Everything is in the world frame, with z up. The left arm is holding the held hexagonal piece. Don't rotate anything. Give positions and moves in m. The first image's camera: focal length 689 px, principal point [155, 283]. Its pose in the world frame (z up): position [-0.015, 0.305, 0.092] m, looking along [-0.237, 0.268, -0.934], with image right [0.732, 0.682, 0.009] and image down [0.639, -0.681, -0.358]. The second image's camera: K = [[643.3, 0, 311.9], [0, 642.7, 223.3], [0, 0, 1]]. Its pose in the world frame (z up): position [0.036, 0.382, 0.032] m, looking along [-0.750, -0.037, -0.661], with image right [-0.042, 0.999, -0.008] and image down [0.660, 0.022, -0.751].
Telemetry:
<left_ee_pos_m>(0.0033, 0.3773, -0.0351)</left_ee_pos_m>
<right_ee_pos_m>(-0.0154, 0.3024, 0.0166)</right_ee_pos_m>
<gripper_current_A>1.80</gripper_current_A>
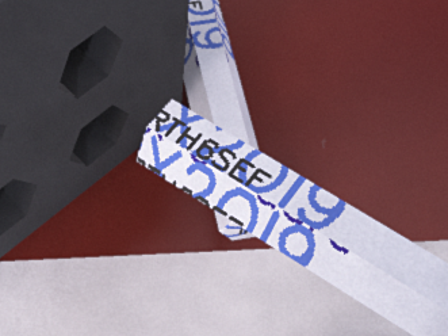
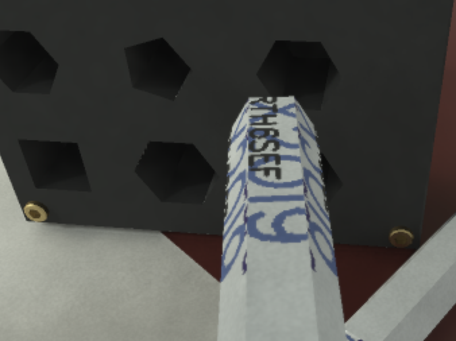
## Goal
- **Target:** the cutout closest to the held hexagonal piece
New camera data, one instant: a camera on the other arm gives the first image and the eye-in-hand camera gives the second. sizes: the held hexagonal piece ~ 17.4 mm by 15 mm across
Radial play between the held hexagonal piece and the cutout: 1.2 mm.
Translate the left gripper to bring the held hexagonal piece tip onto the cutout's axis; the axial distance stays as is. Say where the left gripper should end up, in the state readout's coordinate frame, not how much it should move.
(0.0034, 0.3792, -0.0368)
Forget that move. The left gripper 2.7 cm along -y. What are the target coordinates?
(0.0033, 0.3503, -0.0351)
